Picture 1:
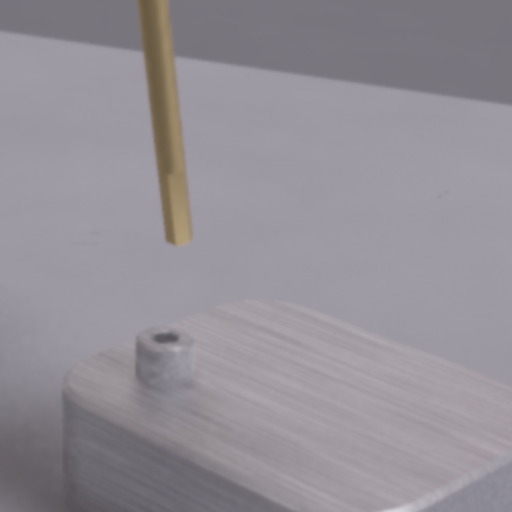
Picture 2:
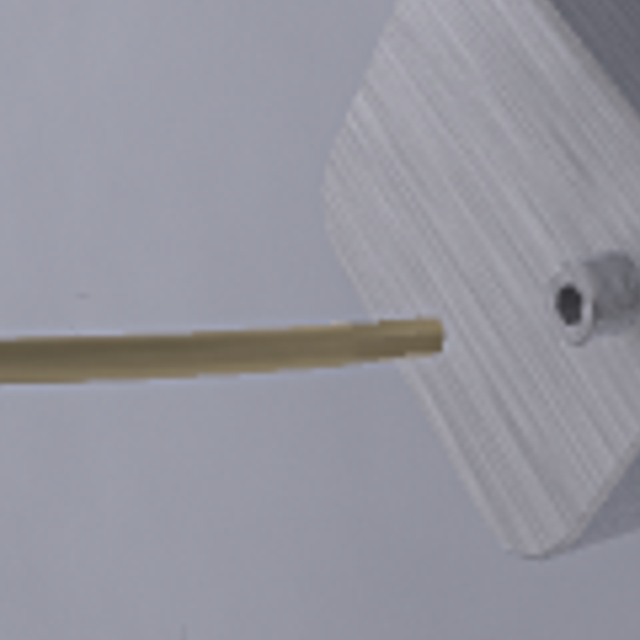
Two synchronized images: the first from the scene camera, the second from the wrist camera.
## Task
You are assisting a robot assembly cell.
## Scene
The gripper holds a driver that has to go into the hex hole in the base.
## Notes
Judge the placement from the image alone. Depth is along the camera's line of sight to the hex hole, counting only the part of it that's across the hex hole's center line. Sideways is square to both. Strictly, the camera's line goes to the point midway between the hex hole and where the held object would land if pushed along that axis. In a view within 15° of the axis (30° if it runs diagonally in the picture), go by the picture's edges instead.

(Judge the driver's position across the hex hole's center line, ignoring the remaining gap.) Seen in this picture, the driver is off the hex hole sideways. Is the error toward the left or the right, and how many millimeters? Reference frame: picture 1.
Toward the right, 1.7 mm
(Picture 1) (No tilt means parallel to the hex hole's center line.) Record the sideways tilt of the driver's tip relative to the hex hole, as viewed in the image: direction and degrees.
Right, 6°
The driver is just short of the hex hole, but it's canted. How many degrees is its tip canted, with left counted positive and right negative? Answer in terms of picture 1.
-6°
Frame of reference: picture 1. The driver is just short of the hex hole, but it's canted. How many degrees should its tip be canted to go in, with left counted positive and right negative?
+6°
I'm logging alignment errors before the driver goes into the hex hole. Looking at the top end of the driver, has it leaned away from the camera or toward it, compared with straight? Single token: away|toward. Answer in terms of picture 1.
toward
